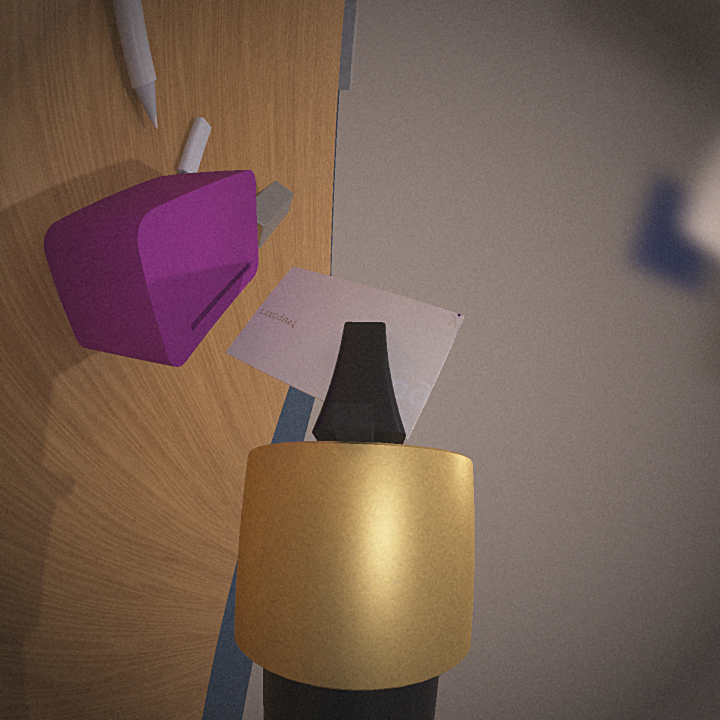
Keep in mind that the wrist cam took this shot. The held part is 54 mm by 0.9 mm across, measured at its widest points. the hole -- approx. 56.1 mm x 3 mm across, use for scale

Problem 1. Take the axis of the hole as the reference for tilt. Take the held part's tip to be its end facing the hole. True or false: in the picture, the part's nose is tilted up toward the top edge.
True

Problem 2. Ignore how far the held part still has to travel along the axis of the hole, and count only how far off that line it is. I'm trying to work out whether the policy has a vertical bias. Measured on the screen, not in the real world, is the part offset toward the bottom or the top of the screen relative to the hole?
Bottom

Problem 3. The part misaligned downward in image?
Yes

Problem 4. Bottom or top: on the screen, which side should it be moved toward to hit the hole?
top

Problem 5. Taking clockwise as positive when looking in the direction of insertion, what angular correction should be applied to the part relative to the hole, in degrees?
24°

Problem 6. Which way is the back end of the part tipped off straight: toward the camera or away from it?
The back end is tipped toward the camera.

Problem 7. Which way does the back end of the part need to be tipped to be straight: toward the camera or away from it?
The back end needs to be tipped away from the camera.

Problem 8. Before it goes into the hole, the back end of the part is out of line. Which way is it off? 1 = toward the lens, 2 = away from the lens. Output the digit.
1

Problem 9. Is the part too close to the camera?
No.

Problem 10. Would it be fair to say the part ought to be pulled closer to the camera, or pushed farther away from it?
pulled
